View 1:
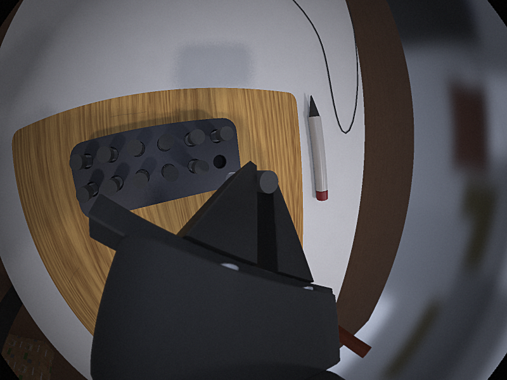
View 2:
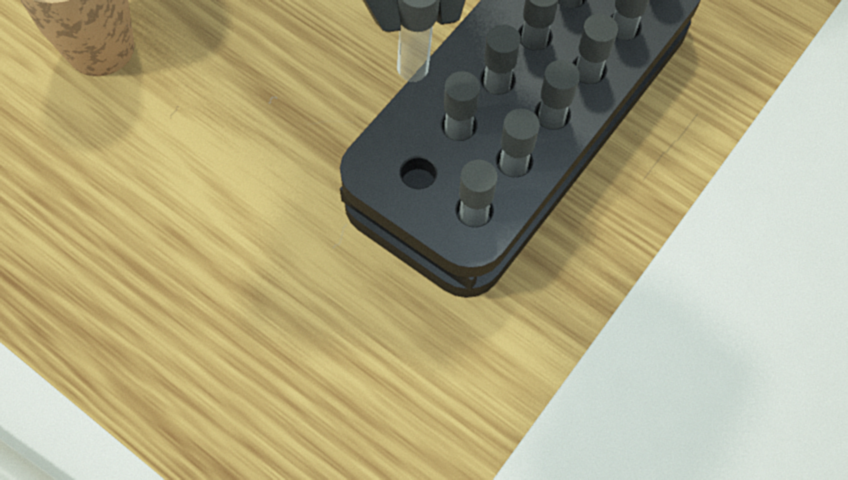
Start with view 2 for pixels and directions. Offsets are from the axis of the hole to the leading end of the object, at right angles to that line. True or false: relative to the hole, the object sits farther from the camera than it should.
True
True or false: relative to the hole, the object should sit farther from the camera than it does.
False
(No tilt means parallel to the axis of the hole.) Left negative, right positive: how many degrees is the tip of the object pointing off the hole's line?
-2°
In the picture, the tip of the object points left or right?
left
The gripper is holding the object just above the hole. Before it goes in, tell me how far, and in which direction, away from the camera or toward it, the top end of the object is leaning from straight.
5 degrees, toward the camera
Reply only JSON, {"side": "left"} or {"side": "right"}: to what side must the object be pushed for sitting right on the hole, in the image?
{"side": "right"}
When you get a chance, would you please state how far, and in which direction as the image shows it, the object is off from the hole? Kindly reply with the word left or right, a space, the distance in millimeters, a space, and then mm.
left 2 mm
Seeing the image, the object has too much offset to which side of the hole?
The left
